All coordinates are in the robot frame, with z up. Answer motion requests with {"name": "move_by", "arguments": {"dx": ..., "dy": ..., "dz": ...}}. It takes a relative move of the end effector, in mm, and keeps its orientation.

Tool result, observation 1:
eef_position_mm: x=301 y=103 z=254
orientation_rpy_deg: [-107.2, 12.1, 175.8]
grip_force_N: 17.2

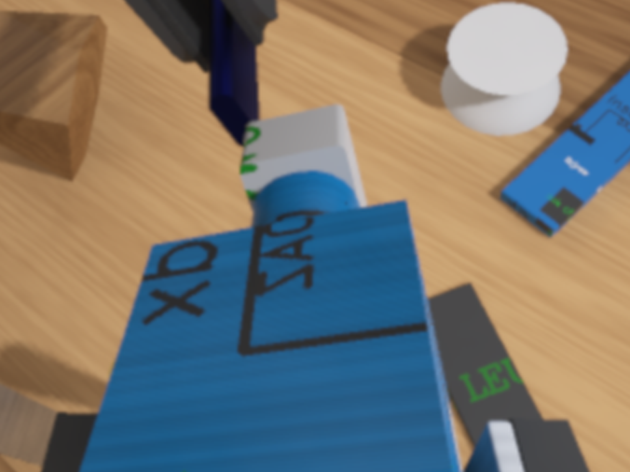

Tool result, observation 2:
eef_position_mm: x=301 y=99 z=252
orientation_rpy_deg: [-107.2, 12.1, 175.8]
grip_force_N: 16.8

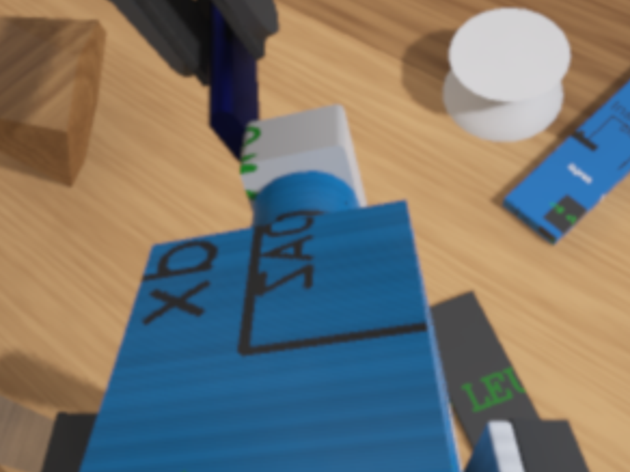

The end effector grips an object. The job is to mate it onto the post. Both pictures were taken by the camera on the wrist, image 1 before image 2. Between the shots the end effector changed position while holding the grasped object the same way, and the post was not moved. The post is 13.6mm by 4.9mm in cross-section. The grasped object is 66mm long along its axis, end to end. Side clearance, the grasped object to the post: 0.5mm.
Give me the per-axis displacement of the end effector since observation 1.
x=0 y=-4 z=-2
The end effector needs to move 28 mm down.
{"name": "move_by", "arguments": {"dx": 0, "dy": 0, "dz": -28}}
